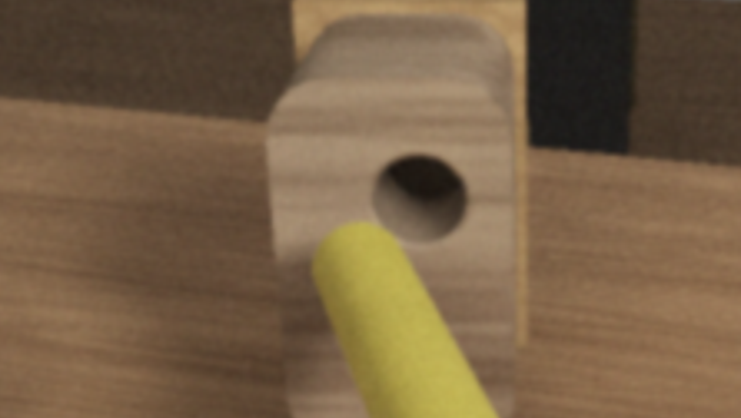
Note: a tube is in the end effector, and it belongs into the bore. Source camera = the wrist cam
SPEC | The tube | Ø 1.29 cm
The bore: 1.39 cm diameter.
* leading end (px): (358, 265)
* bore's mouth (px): (419, 201)
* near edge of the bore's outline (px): (430, 158)
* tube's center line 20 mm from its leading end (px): (384, 319)
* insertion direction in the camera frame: [-0.06, -0.40, 0.91]
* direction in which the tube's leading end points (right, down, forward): [-0.32, -0.38, 0.87]
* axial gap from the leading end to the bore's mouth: 12 mm
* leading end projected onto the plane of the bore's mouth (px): (367, 235)
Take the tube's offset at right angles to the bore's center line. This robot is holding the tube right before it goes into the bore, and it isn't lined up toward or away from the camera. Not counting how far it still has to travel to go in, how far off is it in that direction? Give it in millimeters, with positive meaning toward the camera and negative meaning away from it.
-7 mm
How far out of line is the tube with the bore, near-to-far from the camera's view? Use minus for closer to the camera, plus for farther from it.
+7 mm
